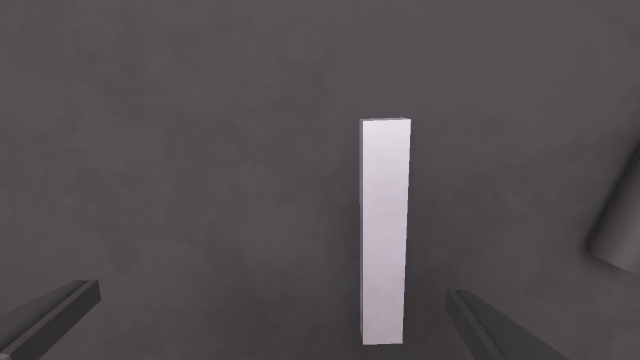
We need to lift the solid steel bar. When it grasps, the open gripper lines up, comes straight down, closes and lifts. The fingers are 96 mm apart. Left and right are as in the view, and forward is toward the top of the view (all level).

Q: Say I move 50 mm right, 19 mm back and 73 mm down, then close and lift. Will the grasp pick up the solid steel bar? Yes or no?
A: No

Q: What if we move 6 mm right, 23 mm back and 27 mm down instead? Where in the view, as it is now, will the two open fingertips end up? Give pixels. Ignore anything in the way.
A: (173, 301) and (425, 308)

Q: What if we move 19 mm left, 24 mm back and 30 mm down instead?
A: (112, 297) and (360, 303)

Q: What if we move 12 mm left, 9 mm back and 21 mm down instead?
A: (109, 277) and (384, 284)
